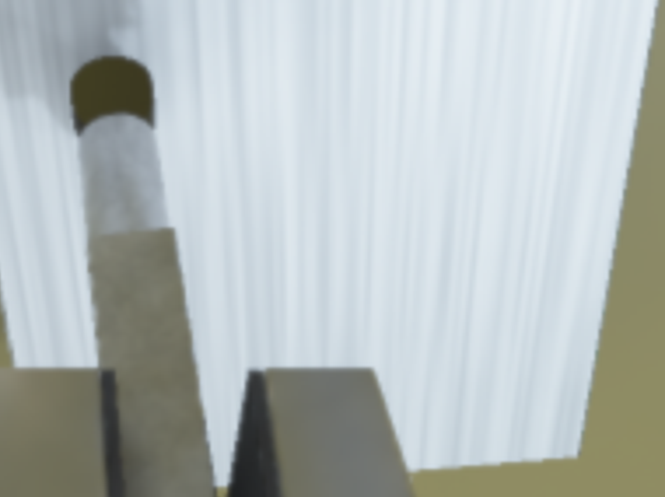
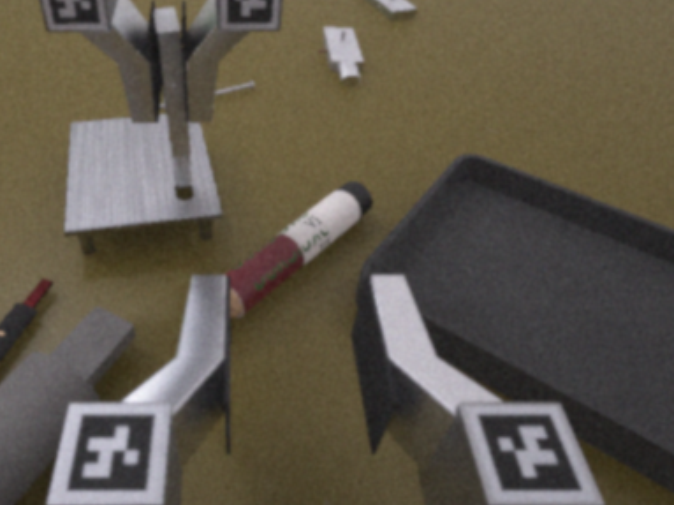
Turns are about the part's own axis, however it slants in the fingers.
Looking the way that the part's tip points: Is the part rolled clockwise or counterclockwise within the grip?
counterclockwise
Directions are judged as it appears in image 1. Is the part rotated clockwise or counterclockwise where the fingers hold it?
counterclockwise
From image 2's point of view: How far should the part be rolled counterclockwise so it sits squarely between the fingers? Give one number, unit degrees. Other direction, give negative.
-8
